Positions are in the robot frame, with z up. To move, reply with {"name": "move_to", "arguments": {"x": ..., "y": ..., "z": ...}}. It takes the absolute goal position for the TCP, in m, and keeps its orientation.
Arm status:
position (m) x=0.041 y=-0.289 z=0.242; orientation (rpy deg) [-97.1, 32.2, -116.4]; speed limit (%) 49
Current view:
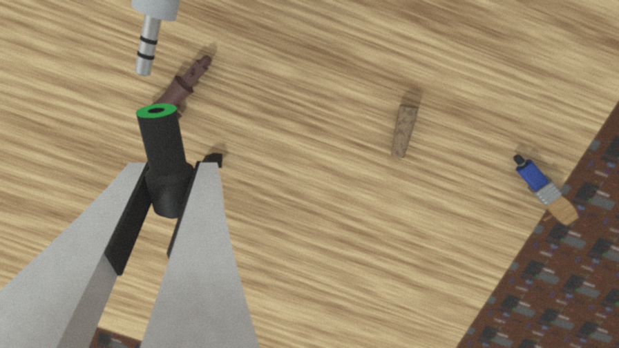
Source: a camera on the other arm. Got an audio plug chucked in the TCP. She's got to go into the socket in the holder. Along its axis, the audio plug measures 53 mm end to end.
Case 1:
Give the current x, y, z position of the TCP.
x=0.041 y=-0.289 z=0.242
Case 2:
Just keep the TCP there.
{"name": "move_to", "arguments": {"x": 0.041, "y": -0.289, "z": 0.242}}
